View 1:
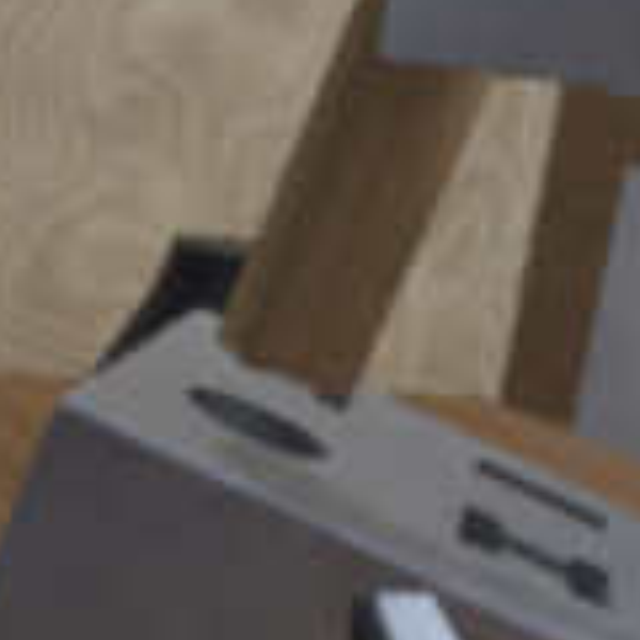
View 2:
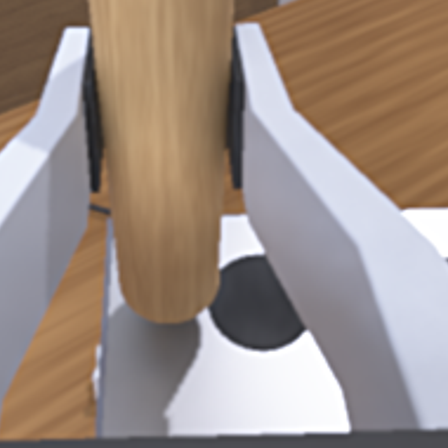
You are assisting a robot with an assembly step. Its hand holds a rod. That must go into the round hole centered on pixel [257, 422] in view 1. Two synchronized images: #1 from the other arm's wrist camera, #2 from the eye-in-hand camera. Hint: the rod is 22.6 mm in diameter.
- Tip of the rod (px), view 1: [283, 365]
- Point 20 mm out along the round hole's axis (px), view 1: [310, 309]
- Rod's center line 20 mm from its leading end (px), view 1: [338, 239]
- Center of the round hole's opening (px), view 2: [260, 300]
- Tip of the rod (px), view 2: [168, 277]
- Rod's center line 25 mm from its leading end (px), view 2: [166, 211]
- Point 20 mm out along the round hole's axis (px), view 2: [263, 256]
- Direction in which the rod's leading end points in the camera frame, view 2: [0.02, 0.71, 0.71]
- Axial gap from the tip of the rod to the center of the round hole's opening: 14.0 mm
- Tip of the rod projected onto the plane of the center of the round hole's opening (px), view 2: [171, 307]
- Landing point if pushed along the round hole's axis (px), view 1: [244, 449]
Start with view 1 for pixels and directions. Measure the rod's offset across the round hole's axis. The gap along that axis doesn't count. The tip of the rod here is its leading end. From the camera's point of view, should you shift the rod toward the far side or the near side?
The far side
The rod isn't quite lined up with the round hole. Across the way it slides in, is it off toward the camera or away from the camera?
toward
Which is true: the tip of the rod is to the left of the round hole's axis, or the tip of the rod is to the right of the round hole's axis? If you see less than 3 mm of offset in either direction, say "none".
none
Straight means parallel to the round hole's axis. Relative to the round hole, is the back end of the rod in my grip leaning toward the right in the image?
No
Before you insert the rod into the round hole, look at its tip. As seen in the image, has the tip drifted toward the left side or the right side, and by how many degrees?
The right side, 2 degrees
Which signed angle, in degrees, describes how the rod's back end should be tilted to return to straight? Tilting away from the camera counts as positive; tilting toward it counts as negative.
-2°
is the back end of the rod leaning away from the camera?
yes
